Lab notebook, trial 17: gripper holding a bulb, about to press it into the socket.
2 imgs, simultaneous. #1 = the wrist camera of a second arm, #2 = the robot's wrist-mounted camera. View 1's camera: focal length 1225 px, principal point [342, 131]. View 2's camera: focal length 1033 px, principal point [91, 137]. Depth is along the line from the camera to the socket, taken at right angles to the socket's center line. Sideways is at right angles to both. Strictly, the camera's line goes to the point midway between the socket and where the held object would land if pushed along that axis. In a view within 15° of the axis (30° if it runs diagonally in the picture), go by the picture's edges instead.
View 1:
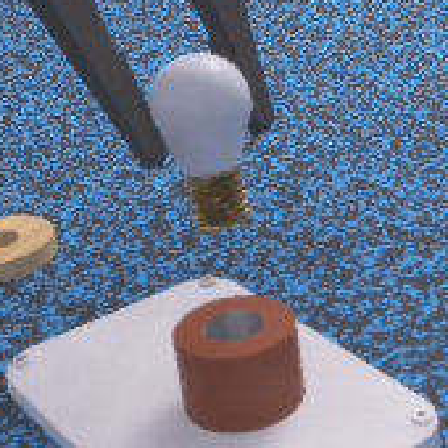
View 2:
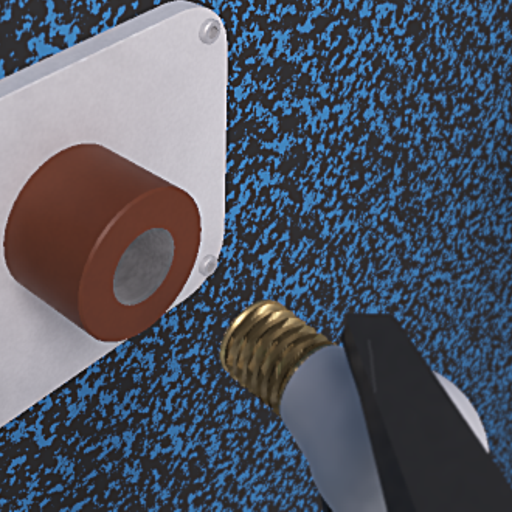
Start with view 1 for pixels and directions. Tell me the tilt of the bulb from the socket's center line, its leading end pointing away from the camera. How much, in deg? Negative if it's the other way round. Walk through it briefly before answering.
Leading end at [223, 221]
30 mm back along its center line: [195, 80]
If it were straight, that would be at [202, 84]
The difference has a component of 5.8 px away from the camera
At about 1.61 px/mm, that's 5.8 / 1.61 = 3.6 mm
Its back end leans asin(3.6 / 30) = 7° that way, so its leading end points towards the camera
Answer: -7
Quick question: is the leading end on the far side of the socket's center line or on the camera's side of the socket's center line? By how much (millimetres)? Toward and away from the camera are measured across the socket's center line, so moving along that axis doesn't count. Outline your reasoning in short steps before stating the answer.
View 1: leading end at [223, 221], socket at [233, 325]
View 2: leading end at [250, 335], socket at [144, 266]
Let g be the gap along the axis, d the offset away from view 1's camera, and s the offset to the right in view 1
s ≈ 1.0 mm
In view 1 it looks 21.0 mm out along the axis: 0.87 g + 0.5 d = 21.0
In view 2 it looks 16.9 mm out along the axis: 0.83 g - 0.52 d - 0.21 s = 16.9
Solving: g = 22.5 mm, d = 2.9 mm
Answer: 2.9 mm to the far side
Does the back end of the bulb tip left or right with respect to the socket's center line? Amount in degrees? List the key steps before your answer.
Leading end at [223, 221]
30 mm back along its center line: [195, 80]
If it were straight, that would be at [202, 84]
The difference has a component of 6.9 px left
At about 5.1 px/mm, that's 6.9 / 5.1 = 1.4 mm
Its back end leans asin(1.4 / 30) = 3° that way, so its leading end points right
Answer: 3° left
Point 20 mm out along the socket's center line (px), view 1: [220, 239]
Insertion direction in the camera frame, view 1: [0.10, 0.92, 0.37]
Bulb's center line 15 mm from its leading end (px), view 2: [332, 399]
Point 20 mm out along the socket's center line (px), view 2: [245, 331]
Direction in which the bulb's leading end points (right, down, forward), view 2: [-0.57, -0.40, 0.72]
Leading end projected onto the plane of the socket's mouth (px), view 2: [133, 261]
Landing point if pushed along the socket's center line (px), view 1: [237, 317]
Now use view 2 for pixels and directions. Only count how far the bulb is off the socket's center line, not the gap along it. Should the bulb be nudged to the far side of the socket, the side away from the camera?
Yes
